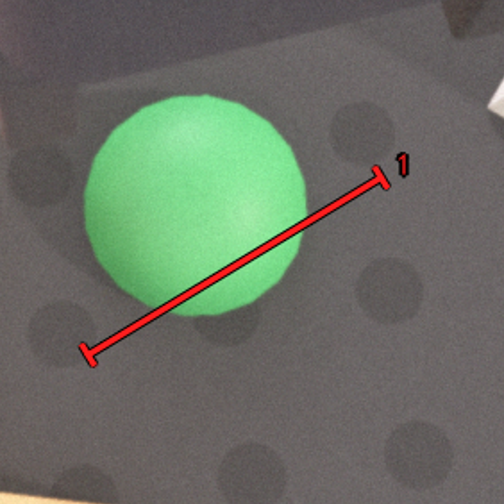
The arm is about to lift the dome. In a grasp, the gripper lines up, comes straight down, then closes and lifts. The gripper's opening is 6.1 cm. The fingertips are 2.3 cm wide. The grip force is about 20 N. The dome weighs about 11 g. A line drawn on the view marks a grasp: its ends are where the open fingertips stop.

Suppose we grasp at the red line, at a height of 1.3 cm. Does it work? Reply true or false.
false
